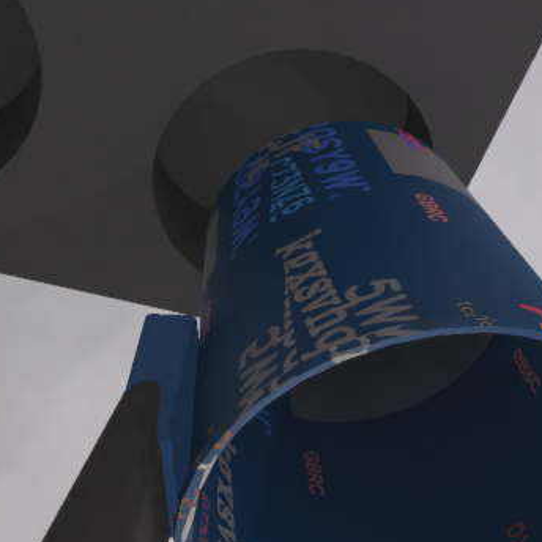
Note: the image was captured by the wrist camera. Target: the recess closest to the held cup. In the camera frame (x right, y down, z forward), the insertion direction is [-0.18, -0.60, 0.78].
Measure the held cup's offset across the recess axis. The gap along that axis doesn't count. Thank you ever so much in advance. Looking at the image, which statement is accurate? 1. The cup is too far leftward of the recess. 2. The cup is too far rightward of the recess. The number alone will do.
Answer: 2
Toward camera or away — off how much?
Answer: 2.3 mm away from the camera.
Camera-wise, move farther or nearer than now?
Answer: Nearer
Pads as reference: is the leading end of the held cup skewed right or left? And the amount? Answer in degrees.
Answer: left, 12.3°
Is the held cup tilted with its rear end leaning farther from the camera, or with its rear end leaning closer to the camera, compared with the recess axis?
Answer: farther
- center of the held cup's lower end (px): (338, 236)
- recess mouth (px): (296, 182)
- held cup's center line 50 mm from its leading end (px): (397, 422)
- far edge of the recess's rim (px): (325, 292)
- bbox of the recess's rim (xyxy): [152, 49, 434, 296]
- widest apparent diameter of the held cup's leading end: 260 px
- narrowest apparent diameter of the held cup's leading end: 211 px
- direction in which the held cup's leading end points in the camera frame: [-0.21, -0.61, 0.76]
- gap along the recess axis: 18.5 mm
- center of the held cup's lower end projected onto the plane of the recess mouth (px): (324, 185)
